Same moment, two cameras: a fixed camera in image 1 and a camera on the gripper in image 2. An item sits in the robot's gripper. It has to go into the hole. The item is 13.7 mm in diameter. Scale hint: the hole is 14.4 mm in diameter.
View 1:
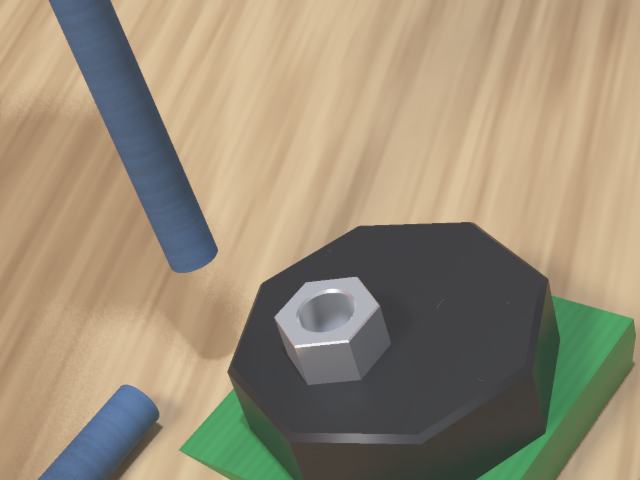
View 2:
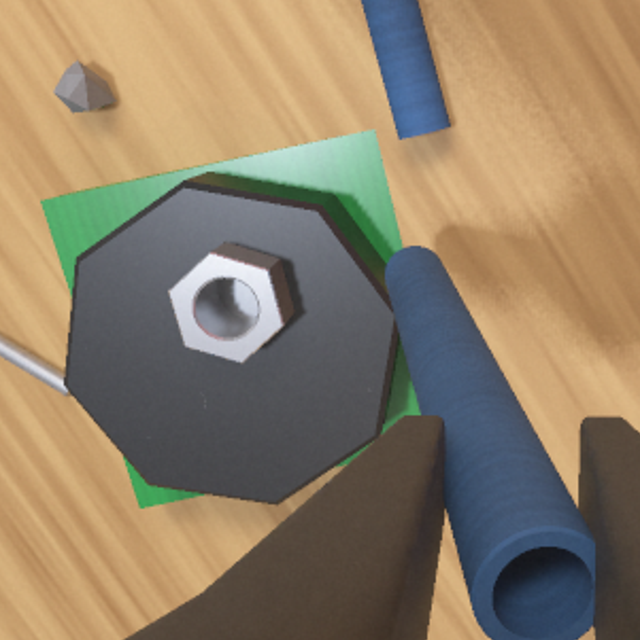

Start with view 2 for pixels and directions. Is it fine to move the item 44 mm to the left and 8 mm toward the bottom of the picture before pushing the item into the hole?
No. Swing the item's back end 9° to the left, pivoting on its tip. Then make that move, and push it straight in.
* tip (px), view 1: [194, 257]
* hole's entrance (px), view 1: [326, 310]
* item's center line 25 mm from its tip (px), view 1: [159, 180]
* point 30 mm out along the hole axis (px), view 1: [296, 219]
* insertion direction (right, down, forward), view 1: [0.24, 0.75, 0.62]
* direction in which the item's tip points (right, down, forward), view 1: [0.31, 0.81, 0.50]
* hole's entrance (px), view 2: [226, 308]
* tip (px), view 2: [414, 274]
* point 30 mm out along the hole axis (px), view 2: [188, 344]
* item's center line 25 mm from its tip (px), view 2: [426, 302]
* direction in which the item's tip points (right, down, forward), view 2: [-0.19, -0.24, 0.95]
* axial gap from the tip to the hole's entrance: 3 mm
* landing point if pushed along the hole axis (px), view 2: [415, 272]
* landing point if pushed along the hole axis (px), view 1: [197, 266]
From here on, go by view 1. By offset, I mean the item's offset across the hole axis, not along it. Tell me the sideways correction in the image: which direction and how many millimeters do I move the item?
Right, 27 mm
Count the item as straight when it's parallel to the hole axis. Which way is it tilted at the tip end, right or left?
right
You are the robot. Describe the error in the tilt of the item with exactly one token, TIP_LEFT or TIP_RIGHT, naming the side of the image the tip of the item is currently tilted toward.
TIP_RIGHT
